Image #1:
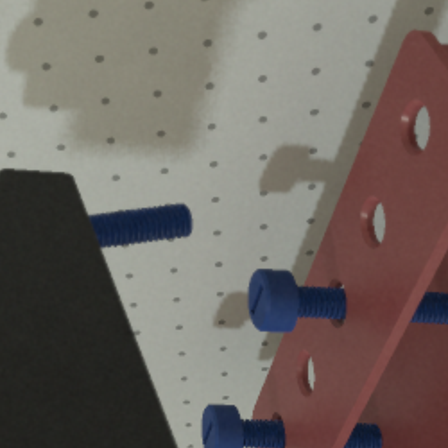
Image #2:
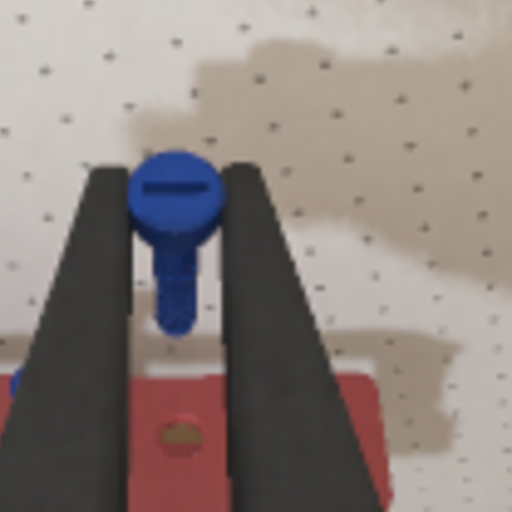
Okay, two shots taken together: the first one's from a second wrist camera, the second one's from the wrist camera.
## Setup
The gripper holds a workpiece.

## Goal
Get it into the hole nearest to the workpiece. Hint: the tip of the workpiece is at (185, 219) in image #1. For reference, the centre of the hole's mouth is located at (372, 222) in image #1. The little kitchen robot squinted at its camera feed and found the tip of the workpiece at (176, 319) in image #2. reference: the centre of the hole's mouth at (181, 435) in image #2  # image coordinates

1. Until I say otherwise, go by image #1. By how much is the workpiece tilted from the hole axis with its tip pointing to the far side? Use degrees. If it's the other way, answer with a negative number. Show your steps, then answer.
If it were straight, the workpiece would be seen about 75° from end-on
It's seen about 65° from end-on
Its back end leans 75 - 65 = 10° to the near side, so its tip points to the far side
Answer: 10

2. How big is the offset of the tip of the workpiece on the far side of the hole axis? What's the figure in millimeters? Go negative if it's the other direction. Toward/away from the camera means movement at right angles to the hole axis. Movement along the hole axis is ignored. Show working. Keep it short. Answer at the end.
Image #1: tip at (185, 219), hole at (372, 222)
Image #2: tip at (176, 319), hole at (181, 435)
Let g be the gap along the axis, d the offset away from image #1's camera, and s the offset downward in image #1
s ≈ 1.3 mm
In image #1 it looks 29.9 mm out along the axis: 0.9 g + 0.44 d = 29.9
In image #2 it looks -0.7 mm across the axis (right is positive): -0.7 d - 0.72 s = -0.7
Solving: g = 33.4 mm, d = -0.3 mm
Answer: -0.3
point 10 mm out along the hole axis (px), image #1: (317, 219)
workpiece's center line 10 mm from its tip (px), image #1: (131, 226)
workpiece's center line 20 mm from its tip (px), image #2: (175, 256)
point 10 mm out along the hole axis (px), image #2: (181, 402)
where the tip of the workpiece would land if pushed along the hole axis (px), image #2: (177, 441)
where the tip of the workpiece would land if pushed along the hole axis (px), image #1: (373, 229)
